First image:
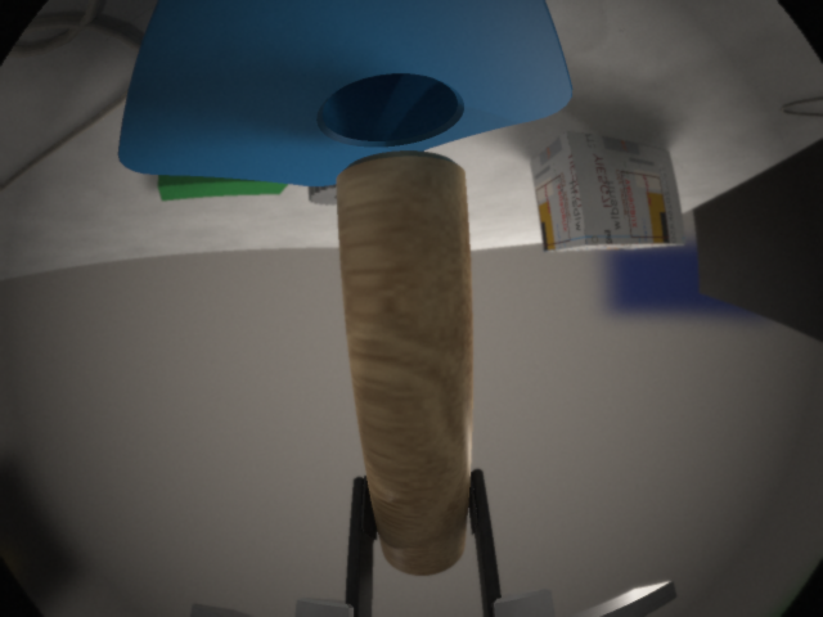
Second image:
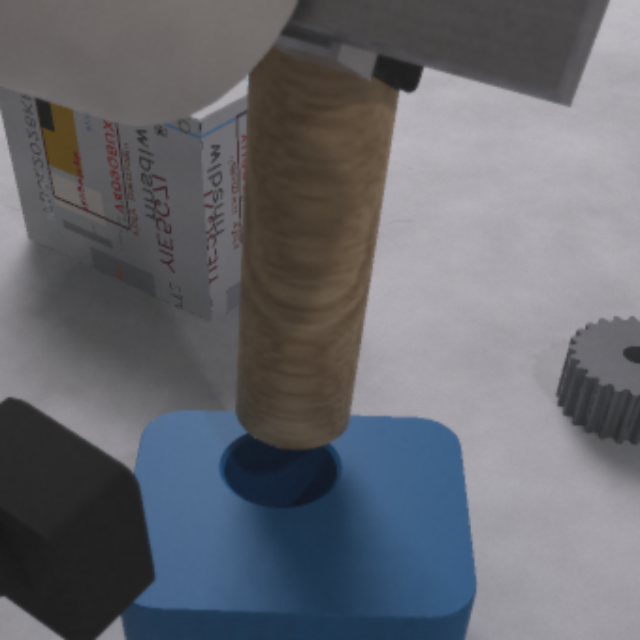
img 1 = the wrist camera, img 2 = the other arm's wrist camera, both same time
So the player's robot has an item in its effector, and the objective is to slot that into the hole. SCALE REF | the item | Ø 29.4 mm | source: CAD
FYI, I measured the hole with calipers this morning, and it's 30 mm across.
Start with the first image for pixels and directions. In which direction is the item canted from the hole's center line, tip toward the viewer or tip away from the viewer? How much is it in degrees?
Toward, 3°
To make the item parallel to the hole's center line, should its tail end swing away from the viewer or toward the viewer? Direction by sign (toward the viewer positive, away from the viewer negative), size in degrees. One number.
3
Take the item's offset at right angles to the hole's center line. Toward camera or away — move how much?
5.9 mm toward the camera.
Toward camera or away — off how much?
5.9 mm away from the camera.
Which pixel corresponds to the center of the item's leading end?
(400, 170)
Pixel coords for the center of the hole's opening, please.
(390, 117)
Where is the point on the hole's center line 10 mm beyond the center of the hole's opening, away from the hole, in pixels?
(395, 156)
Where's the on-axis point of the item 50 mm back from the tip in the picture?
(412, 380)
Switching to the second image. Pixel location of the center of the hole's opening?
(280, 465)
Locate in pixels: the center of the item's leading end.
(292, 418)
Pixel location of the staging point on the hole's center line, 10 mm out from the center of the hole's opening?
(280, 435)
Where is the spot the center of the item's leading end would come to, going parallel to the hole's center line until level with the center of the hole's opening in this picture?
(291, 453)
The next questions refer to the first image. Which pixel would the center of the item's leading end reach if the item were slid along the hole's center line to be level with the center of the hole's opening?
(395, 128)
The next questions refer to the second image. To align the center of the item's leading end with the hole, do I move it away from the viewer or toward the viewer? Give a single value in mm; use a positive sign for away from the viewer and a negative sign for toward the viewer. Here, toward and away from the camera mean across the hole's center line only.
-5.2
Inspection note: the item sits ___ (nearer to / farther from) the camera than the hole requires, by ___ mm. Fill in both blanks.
Farther from, 5.2 mm
